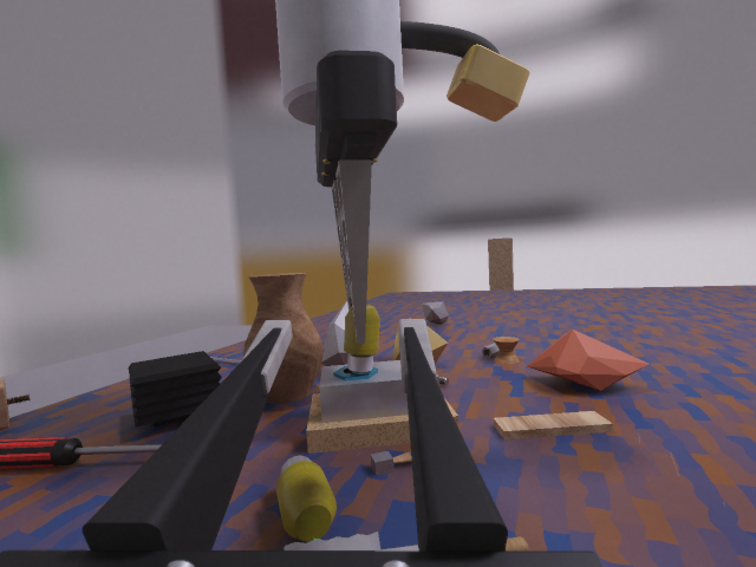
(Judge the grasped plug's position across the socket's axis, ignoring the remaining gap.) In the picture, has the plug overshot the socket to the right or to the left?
It has overshot to the right.

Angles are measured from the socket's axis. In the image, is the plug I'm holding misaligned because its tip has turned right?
No

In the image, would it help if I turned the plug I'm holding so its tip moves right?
Yes
